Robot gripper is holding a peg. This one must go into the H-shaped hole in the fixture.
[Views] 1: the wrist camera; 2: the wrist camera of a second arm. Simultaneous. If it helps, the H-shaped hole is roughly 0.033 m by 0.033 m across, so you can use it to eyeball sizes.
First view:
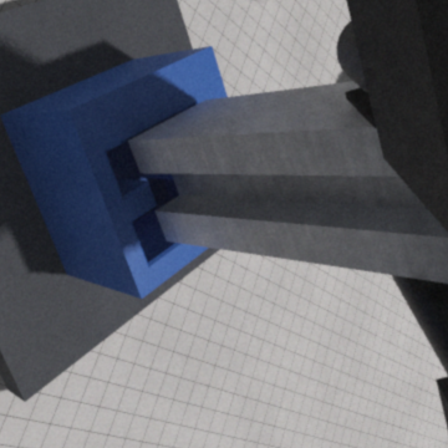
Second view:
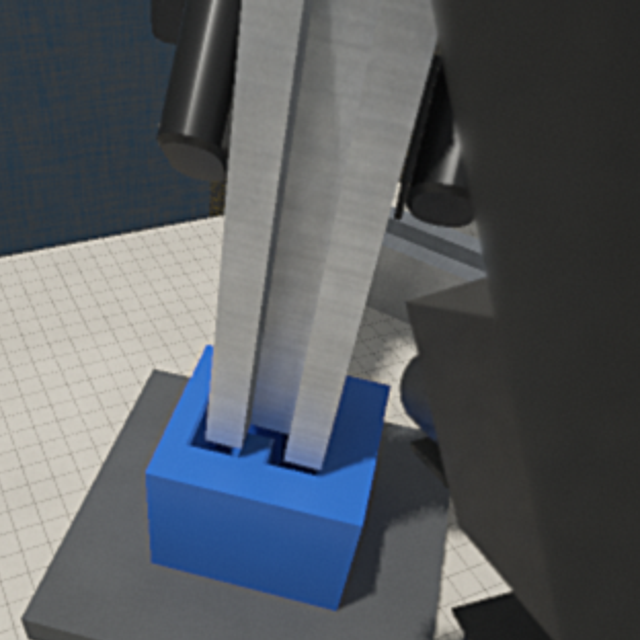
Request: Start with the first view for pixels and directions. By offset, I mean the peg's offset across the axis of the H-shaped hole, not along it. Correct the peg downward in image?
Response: Yes
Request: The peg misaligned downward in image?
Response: No
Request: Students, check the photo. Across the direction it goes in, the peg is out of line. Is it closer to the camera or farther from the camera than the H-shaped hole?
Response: Farther
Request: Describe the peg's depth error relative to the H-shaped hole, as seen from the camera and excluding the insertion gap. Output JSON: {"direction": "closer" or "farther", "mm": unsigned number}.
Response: {"direction": "farther", "mm": 1}
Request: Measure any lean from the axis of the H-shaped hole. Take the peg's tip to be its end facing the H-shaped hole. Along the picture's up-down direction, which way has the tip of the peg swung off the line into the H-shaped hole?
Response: Downward
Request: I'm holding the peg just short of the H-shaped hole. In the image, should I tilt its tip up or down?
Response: Up
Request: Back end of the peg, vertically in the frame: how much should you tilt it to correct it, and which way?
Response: 1.8°, down
